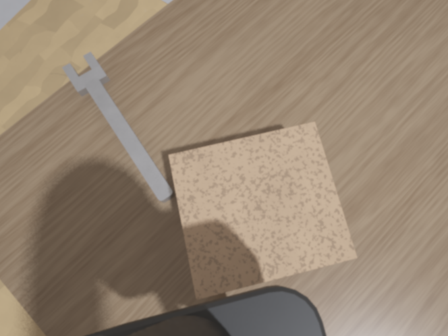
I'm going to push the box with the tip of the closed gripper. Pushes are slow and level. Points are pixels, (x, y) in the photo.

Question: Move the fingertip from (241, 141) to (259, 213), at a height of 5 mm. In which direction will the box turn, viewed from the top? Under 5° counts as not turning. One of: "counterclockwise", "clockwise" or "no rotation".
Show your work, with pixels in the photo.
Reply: In the photo, it goes mostly down.
The center of mass is at (259, 213). Projected to the push's height, it's at (260, 219).
The push's line passes through the center of mass.
Pushing down, through the center of mass, slides it with almost no turn.
Answer: no rotation
